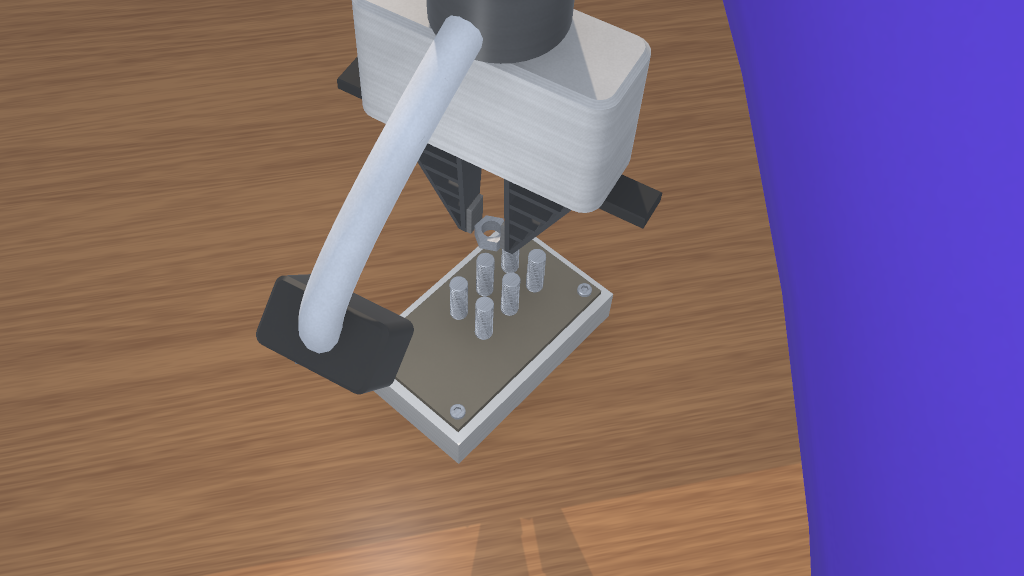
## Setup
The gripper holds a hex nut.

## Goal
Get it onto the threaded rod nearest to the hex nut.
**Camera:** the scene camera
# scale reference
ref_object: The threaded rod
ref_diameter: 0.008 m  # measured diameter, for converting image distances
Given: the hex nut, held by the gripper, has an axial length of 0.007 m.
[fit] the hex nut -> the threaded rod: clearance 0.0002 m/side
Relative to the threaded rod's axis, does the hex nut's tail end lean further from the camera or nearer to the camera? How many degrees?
0.6 degrees nearer
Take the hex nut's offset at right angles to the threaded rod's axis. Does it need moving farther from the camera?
No.
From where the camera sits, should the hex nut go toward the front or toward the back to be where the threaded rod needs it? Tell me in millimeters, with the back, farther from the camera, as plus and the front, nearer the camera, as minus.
-4 mm
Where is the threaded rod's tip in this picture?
(485,259)
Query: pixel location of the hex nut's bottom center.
(491,238)
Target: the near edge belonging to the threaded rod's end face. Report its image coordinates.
(485,267)
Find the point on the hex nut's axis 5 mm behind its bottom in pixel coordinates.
(491,231)
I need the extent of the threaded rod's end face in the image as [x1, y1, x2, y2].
[476, 252, 494, 266]
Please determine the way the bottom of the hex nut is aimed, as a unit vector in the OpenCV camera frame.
[-0.03, 0.54, 0.84]
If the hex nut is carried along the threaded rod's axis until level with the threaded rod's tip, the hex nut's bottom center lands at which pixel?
(490,252)
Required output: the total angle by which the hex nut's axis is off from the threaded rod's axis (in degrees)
0.8
